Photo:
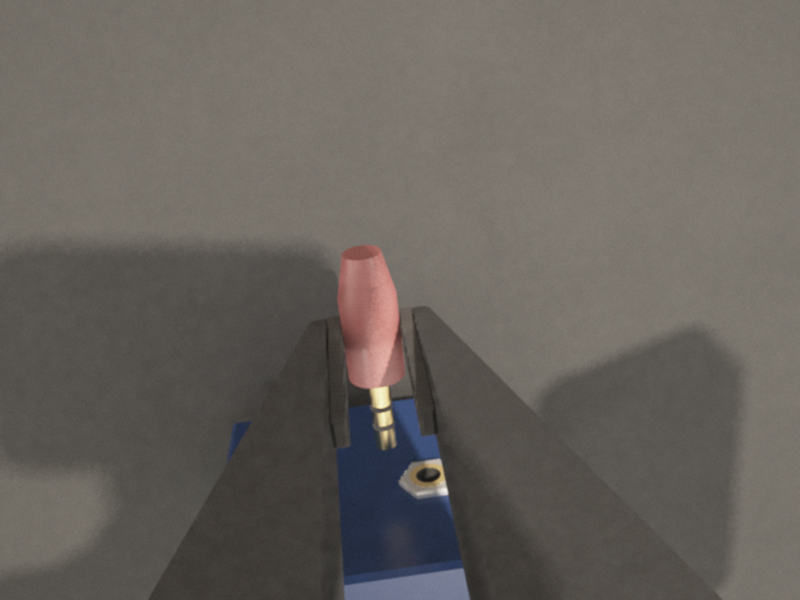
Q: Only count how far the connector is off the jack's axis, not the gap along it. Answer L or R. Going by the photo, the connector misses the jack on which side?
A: L
